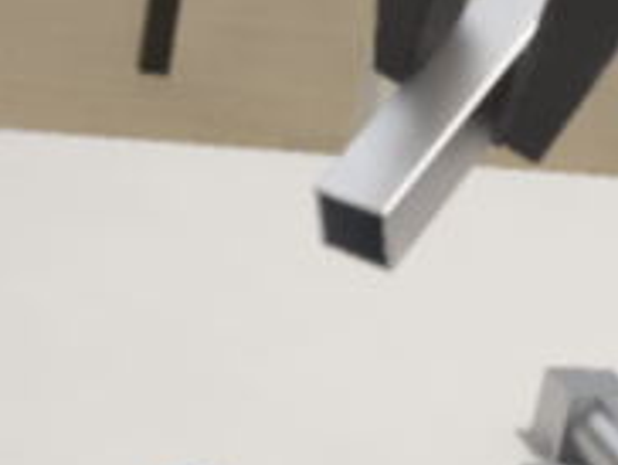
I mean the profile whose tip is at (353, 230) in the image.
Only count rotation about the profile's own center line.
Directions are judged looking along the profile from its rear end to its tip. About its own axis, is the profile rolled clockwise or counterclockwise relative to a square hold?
clockwise

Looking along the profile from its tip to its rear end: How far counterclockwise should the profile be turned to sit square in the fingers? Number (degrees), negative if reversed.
-16

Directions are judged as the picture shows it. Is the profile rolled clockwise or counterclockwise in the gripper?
counterclockwise
